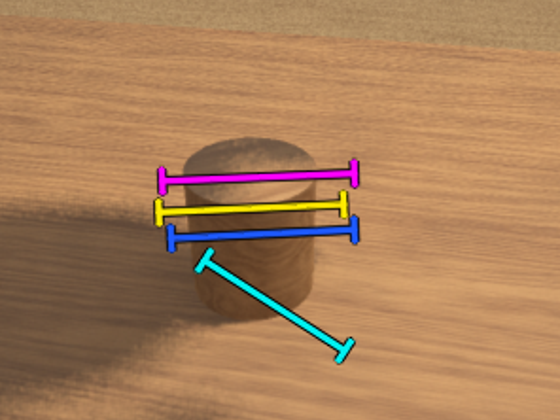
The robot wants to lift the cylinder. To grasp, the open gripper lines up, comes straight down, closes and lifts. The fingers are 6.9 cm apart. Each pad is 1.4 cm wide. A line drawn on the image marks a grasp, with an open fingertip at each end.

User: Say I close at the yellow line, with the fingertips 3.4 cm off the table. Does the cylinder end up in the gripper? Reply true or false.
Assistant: true
